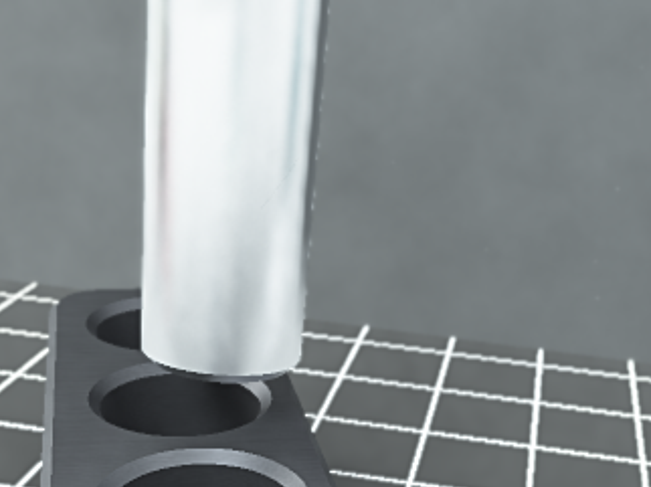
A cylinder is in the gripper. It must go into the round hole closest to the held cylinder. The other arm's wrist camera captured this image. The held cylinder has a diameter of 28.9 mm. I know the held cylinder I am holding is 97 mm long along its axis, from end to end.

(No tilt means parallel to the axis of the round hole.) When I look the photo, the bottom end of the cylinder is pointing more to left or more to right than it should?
left

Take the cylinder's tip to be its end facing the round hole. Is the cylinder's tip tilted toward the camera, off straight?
Yes.

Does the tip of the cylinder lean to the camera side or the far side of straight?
It leans to the camera side, by 6°.

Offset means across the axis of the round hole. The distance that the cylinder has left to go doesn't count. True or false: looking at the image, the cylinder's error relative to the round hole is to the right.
True

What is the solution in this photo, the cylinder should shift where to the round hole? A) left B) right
A

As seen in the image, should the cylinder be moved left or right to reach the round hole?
Left

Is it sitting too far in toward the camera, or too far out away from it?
Too far in toward the camera

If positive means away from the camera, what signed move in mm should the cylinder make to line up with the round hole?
+4.4 mm
